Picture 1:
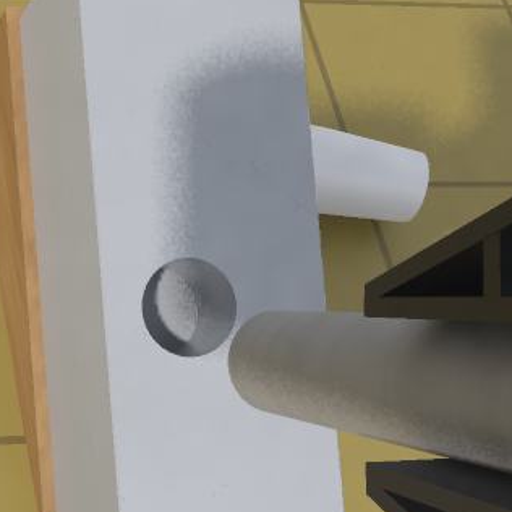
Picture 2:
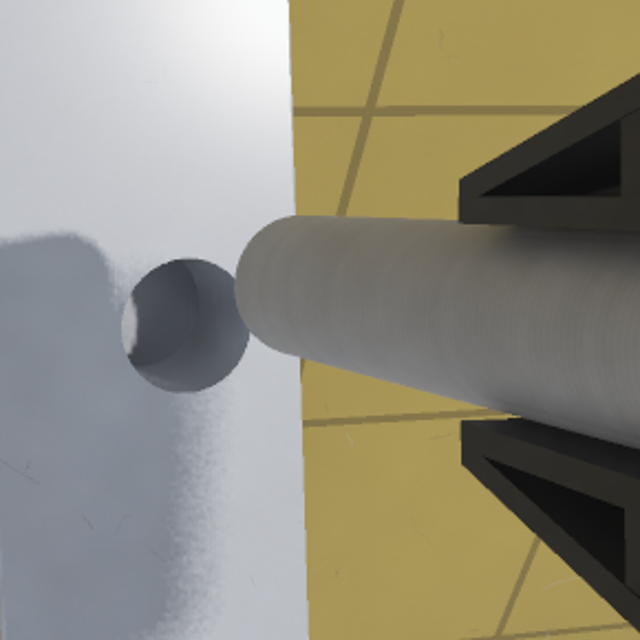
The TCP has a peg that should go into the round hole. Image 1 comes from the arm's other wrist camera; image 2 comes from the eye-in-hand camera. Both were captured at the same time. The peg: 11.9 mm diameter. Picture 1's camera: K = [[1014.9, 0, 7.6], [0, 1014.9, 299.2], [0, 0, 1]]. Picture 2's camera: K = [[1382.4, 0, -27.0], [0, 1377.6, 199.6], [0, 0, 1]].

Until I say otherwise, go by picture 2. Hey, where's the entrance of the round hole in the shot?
[186, 325]
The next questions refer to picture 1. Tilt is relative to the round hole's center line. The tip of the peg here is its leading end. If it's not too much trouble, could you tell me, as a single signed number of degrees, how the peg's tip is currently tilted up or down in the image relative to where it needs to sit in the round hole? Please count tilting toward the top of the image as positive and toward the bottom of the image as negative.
+4°
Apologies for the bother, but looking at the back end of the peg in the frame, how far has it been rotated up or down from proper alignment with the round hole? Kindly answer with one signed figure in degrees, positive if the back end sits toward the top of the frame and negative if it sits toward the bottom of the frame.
-4°
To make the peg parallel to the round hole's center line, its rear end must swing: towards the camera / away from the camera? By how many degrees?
0°
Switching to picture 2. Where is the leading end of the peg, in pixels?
[300, 285]
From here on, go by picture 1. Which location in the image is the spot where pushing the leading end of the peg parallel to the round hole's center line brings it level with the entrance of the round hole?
[191, 361]
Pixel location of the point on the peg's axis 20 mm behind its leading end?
[370, 374]
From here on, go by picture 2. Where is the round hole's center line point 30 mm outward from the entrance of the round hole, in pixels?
[314, 382]
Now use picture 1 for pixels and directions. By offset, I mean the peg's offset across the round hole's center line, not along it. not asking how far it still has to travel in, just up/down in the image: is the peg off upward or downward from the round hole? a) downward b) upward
a
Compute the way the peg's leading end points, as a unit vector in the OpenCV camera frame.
[-0.19, 0.00, 0.98]
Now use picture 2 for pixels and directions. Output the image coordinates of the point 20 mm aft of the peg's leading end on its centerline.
[422, 303]
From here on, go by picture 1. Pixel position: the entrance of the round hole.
[189, 307]
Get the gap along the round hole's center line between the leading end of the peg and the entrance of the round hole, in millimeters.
27.1
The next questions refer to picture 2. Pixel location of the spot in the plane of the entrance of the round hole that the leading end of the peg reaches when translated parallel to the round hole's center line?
[187, 252]
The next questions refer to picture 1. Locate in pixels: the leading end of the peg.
[276, 361]
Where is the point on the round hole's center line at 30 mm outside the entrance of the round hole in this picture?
[284, 292]
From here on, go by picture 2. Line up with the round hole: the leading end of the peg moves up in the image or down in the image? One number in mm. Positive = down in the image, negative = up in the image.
7.2
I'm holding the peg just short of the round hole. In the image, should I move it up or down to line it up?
down
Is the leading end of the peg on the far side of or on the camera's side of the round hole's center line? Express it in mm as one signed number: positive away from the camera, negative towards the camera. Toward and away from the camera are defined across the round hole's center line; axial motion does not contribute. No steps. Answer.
-2.7
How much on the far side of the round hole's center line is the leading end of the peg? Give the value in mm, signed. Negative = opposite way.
-2.7
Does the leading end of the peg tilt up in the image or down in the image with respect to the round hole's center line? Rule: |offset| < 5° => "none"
none
